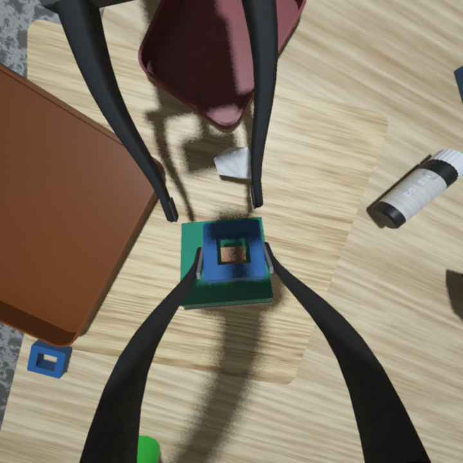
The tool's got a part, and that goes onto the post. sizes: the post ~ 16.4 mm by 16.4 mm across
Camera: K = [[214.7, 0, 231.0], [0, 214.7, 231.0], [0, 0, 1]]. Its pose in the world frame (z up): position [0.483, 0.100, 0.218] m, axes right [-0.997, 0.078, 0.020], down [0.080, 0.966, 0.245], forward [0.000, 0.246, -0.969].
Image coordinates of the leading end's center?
(233, 253)
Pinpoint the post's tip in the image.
(233, 258)
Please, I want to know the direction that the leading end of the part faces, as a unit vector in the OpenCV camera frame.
[0.03, 0.40, 0.91]
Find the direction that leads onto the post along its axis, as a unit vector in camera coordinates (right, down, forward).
[0.03, 0.40, 0.91]
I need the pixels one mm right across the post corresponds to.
1.5
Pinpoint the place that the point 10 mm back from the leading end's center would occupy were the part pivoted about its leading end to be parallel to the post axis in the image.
(233, 248)
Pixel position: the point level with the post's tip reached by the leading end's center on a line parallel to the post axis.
(233, 253)
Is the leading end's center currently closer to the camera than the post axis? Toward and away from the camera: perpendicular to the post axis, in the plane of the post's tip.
no
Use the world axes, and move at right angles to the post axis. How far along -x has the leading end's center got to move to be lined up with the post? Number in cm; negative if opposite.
-0.01
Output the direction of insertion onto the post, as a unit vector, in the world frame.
[0.00, 0.62, -0.79]
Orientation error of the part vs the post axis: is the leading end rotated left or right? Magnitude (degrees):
0°
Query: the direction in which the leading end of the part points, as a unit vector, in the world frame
[0.00, 0.62, -0.79]
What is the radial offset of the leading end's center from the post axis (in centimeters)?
0.32
